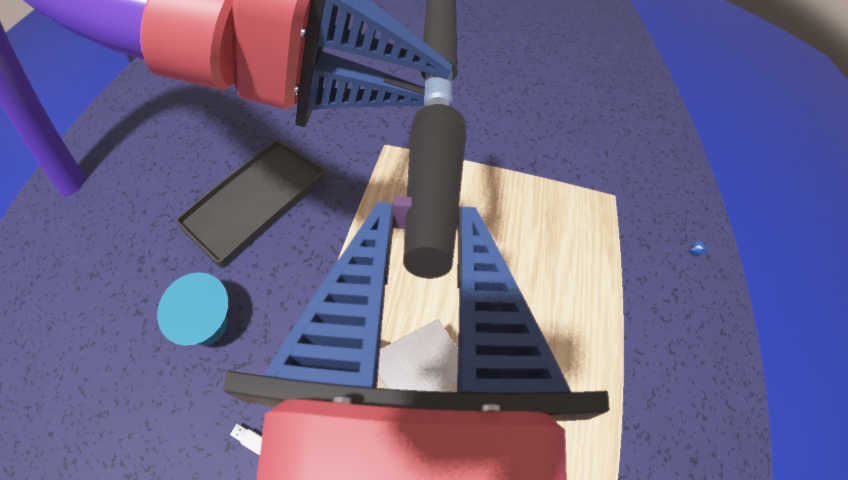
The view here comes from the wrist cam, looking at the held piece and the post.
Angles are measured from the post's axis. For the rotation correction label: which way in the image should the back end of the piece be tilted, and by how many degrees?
Right, 2°
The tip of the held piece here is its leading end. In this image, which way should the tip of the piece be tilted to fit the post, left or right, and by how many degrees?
Left, 2 degrees
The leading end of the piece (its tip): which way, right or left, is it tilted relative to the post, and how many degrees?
Right, 2°
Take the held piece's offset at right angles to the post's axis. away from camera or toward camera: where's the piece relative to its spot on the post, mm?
toward camera, 2.5 mm
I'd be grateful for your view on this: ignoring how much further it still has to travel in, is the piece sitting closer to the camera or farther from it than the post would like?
closer
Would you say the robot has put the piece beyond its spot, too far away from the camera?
No
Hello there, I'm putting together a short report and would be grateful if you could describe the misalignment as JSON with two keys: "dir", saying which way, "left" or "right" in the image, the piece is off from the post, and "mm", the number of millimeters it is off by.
{"dir": "right", "mm": 0.7}
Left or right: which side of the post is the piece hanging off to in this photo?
right
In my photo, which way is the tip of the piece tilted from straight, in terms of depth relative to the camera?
Away from the camera
